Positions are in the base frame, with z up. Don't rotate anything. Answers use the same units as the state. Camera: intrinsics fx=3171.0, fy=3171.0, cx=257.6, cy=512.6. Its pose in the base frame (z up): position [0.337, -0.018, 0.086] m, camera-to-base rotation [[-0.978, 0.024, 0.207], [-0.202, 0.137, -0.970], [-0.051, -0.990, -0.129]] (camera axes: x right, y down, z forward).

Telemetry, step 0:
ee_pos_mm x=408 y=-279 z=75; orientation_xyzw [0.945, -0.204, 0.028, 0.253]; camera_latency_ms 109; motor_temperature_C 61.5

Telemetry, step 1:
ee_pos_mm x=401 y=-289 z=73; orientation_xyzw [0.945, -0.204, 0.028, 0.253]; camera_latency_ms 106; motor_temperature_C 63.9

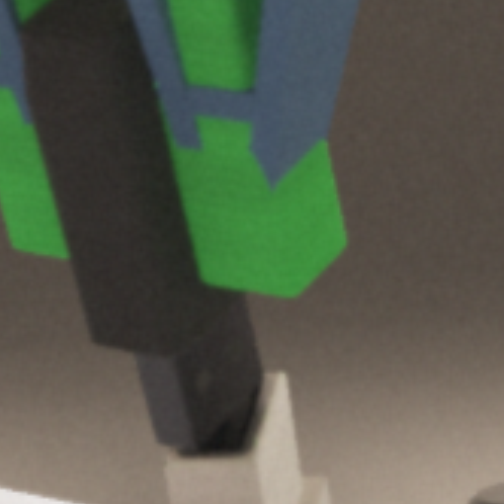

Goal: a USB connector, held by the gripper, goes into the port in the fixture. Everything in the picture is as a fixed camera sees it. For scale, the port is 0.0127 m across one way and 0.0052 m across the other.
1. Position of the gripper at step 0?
x=408 y=-279 z=75

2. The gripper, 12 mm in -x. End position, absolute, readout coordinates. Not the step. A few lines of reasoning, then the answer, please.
Now at x=401 y=-289 z=73
Move by x=-12 y=0 z=0
x: 401 - 12 = 389
y: -289 + 0 = -289
z: 73 + 0 = 73
=> x=389 y=-289 z=73
